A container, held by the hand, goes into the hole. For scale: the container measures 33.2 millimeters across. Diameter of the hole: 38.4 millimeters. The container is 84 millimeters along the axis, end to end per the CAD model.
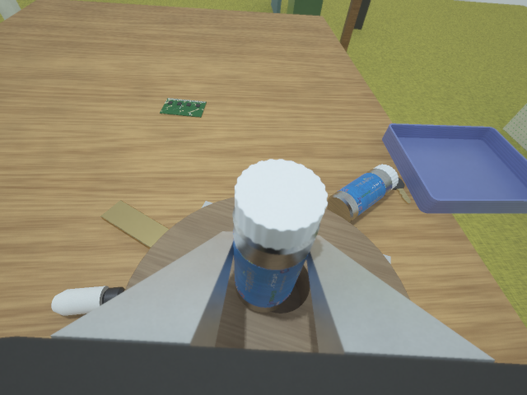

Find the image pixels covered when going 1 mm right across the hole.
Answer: 1.7
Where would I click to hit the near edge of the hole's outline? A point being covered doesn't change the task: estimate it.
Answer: (271, 311)
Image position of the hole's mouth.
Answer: (278, 279)
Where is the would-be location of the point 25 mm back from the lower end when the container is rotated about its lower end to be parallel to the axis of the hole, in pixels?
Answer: (266, 265)
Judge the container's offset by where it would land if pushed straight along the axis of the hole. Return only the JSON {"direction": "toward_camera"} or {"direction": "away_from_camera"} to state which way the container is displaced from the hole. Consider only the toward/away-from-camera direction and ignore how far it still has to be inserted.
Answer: {"direction": "toward_camera"}
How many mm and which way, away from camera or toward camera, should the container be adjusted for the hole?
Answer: 6 mm away from the camera.
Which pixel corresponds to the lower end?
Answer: (263, 283)
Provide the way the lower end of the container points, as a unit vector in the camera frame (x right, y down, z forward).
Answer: [-0.07, 0.63, 0.77]
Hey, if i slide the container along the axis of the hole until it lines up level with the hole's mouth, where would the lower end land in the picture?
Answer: (262, 284)
